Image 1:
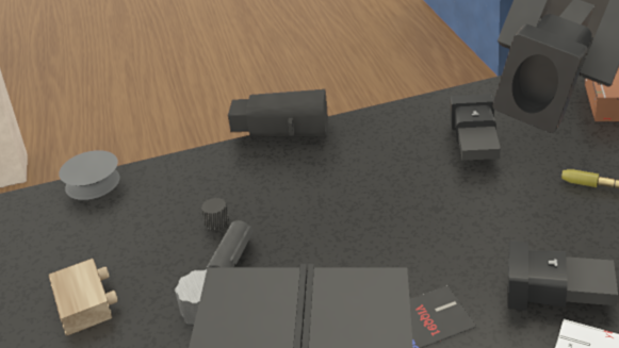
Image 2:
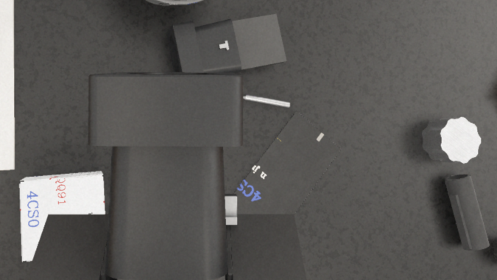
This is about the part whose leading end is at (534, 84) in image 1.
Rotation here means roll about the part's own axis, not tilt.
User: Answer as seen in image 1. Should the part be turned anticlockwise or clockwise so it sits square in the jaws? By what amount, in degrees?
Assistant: 0°
